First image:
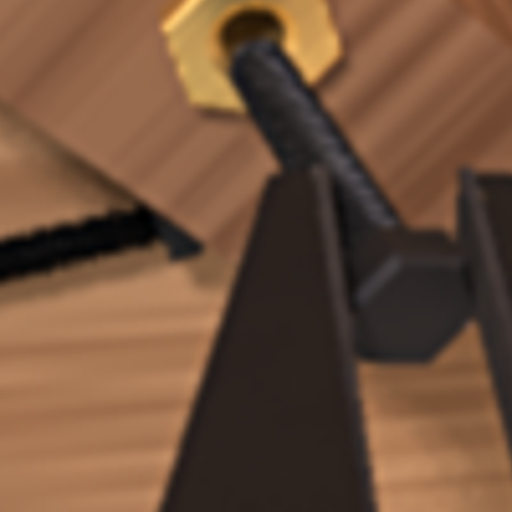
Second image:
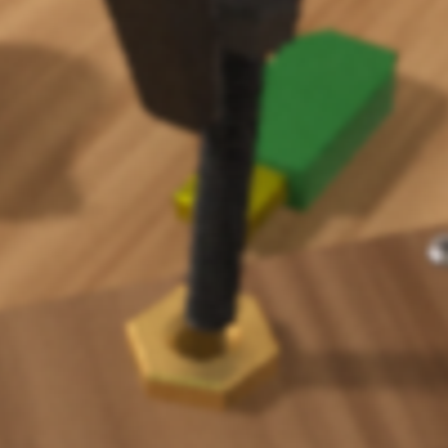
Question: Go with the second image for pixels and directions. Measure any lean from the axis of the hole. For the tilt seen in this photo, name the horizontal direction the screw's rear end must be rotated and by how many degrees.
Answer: Left, 5°
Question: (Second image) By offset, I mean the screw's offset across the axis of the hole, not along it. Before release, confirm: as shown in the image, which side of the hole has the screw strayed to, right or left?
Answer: Right
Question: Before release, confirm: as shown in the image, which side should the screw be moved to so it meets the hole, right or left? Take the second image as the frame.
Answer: Left
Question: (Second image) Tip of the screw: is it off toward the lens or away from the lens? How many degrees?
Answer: Toward the lens, 8°
